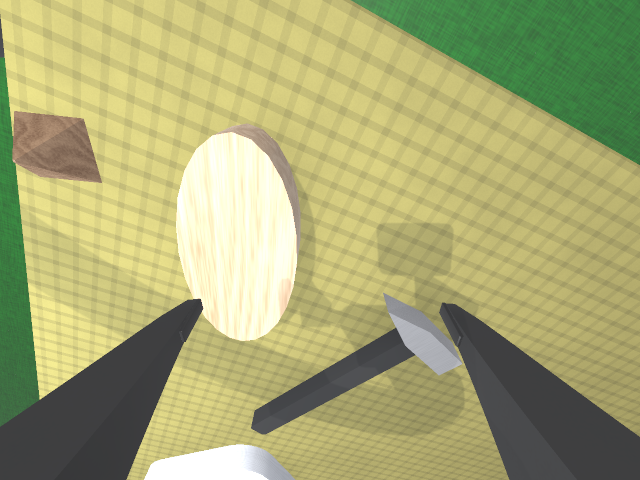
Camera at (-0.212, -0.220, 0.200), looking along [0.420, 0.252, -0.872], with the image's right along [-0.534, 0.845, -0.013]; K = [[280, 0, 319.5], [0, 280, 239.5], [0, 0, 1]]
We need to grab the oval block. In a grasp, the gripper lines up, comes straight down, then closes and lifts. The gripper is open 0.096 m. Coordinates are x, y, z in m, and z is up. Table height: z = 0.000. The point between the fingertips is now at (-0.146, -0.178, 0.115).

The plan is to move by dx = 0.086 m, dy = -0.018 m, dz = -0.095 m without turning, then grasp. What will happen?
It's held firmly, and lifts cleanly.

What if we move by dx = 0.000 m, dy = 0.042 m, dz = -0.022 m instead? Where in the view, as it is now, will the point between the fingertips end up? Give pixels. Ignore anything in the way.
(391, 309)

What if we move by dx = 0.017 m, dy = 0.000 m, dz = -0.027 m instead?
(303, 290)
